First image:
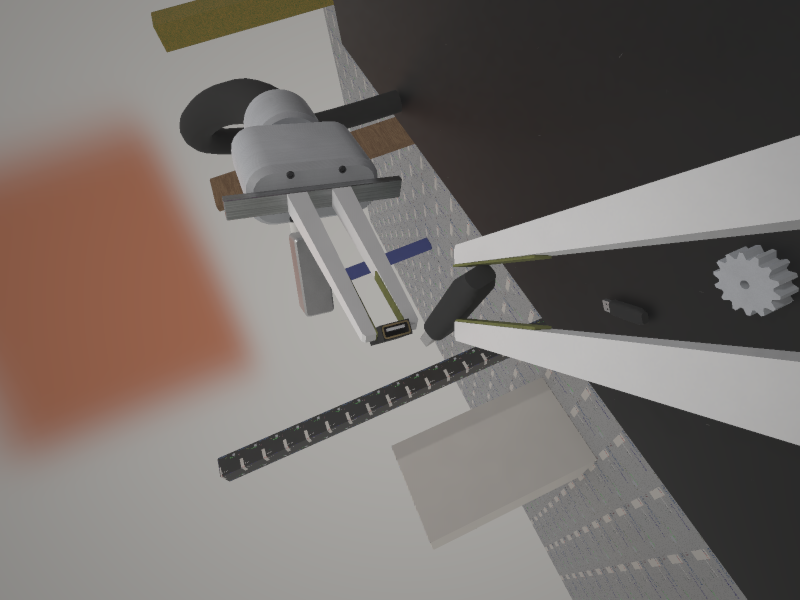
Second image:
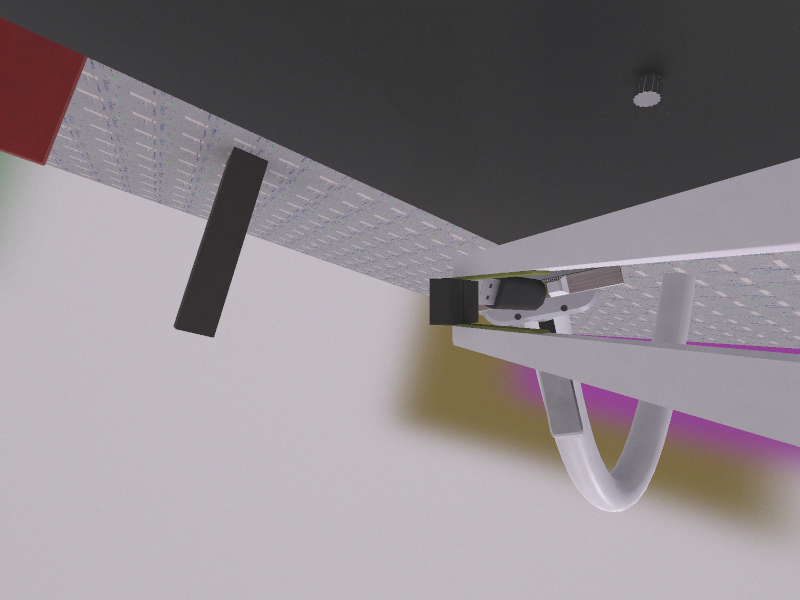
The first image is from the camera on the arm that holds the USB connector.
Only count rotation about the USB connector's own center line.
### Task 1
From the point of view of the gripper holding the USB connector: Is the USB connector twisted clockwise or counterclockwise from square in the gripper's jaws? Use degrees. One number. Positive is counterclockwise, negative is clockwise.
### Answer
31

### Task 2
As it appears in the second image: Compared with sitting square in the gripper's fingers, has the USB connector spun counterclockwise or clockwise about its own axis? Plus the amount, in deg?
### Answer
31° clockwise

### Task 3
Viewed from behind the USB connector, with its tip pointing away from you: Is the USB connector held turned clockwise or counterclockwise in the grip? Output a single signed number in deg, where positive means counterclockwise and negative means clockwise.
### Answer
31
